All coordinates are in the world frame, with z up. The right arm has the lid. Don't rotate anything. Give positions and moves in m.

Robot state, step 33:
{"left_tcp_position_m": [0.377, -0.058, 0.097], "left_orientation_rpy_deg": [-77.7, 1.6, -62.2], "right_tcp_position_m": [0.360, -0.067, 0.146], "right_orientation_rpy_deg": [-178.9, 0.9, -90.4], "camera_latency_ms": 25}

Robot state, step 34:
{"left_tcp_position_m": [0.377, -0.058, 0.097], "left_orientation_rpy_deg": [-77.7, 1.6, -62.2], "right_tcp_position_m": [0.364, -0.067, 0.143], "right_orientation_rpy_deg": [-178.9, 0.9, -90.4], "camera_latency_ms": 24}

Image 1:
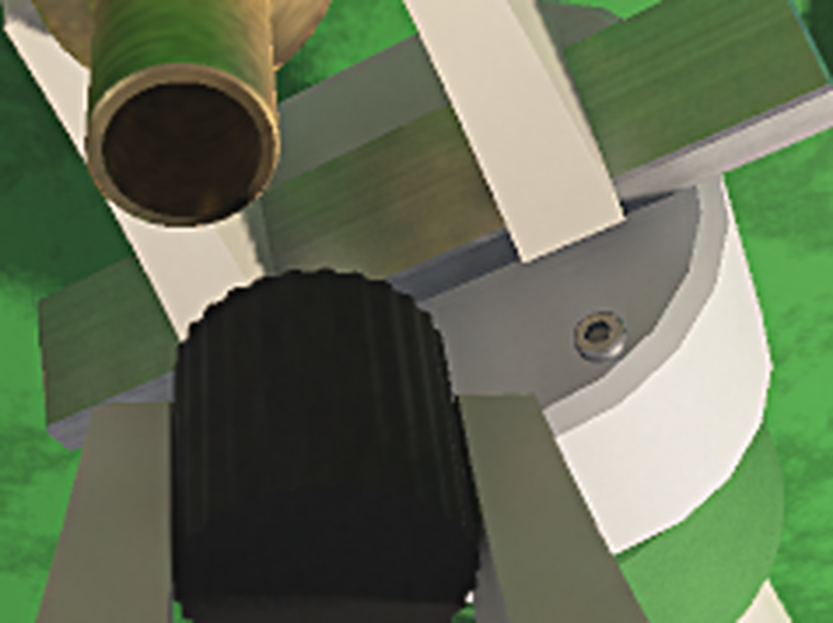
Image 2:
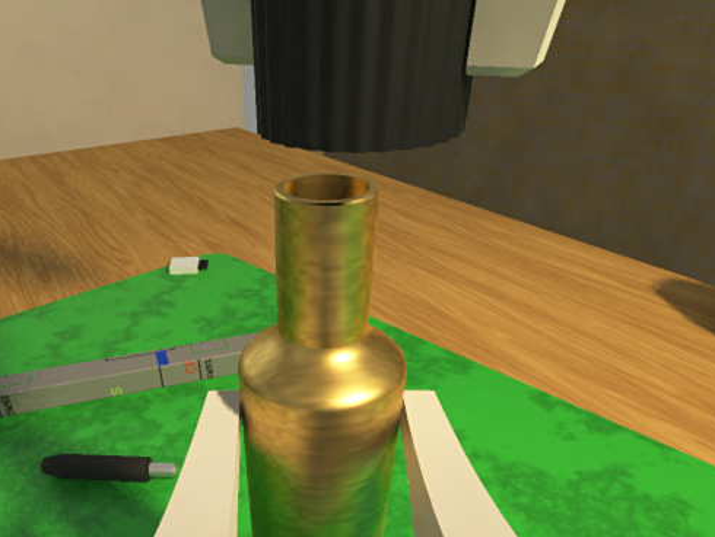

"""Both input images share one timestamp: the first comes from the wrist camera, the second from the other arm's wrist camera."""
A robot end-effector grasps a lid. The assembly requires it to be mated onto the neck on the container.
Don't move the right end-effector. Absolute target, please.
[0.364, -0.067, 0.143]

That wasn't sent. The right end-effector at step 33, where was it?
[0.360, -0.067, 0.146]

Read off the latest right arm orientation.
[-178.9, 0.9, -90.4]
